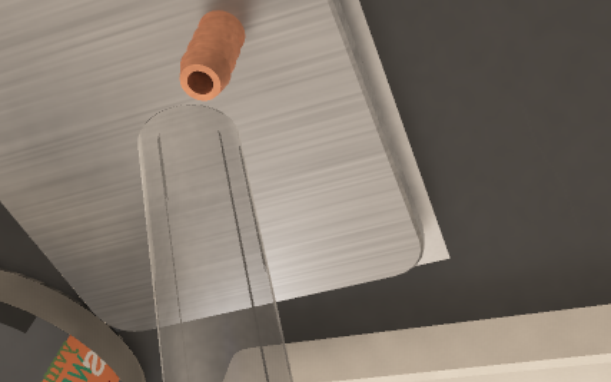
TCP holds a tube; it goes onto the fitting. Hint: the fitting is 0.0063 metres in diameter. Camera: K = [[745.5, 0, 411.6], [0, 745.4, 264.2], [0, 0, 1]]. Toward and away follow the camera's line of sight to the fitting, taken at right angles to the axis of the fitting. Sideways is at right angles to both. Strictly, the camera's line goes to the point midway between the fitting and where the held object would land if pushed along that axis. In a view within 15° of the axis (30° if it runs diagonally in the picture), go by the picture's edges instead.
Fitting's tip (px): (200, 82)
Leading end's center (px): (189, 140)
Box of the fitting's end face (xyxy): [179, 64, 220, 100]
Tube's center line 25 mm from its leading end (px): (220, 330)
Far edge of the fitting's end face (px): (193, 98)
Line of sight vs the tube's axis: 43°
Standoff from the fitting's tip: 13.1 mm
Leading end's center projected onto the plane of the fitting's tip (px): (213, 82)
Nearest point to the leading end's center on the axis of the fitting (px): (175, 141)
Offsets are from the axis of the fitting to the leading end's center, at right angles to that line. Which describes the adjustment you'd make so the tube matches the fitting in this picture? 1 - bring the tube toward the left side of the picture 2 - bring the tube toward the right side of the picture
1
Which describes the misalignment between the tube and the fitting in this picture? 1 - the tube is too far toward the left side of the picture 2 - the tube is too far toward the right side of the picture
2
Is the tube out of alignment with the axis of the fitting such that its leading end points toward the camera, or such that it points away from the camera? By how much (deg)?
Toward, 3°
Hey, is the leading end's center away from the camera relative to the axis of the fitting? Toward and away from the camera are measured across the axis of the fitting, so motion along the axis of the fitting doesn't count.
No
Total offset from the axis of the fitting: 1.6 mm
